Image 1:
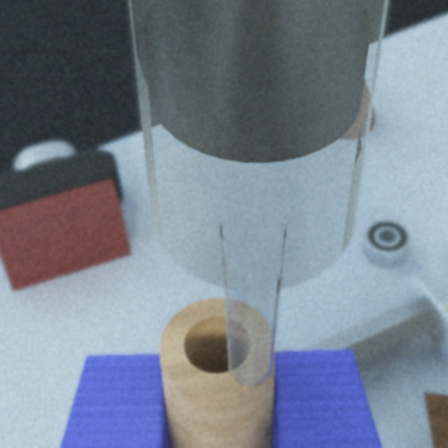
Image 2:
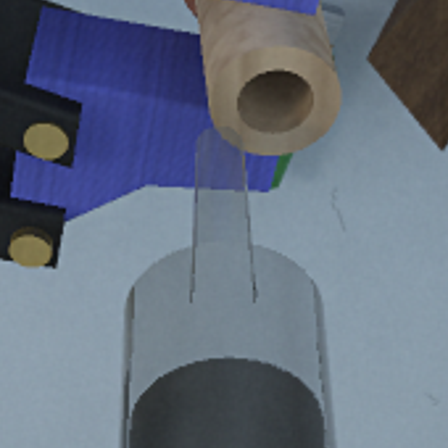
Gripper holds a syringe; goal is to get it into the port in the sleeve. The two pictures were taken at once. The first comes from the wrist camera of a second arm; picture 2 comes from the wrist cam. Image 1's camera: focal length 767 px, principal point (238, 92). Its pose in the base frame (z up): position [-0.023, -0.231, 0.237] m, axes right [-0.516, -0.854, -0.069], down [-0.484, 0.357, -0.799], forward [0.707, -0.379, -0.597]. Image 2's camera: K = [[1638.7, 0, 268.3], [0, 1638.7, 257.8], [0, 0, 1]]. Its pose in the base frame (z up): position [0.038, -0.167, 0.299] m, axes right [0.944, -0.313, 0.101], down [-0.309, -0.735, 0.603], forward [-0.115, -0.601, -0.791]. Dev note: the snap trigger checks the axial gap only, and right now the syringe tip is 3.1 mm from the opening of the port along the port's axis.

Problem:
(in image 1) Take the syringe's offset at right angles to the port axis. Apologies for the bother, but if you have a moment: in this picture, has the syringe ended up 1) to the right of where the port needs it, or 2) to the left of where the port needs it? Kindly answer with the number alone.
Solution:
1

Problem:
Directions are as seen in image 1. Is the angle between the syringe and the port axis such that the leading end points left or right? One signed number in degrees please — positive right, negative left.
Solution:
-1

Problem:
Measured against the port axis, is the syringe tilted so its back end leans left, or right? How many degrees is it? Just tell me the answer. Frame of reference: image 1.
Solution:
1° right

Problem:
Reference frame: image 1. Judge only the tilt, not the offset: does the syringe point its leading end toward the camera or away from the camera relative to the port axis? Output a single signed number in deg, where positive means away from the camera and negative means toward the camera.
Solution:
4

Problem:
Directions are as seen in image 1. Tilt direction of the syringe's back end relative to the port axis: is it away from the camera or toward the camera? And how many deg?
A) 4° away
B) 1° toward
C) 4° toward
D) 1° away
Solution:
C

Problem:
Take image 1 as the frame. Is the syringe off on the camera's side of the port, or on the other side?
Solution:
the camera's side

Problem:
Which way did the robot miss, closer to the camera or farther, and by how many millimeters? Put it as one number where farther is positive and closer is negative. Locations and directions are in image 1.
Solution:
-5.1 mm
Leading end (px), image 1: (250, 366)
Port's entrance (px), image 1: (217, 343)
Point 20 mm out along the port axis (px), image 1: (211, 215)
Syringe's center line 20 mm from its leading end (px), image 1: (252, 241)
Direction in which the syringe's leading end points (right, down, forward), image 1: [0.00, 0.77, 0.64]
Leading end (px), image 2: (219, 145)
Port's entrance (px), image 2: (275, 102)
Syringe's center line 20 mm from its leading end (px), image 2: (223, 282)
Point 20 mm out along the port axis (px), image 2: (299, 234)
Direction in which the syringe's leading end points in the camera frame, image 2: [-0.04, -0.65, 0.76]
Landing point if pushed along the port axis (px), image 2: (217, 126)
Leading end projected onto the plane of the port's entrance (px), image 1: (250, 384)
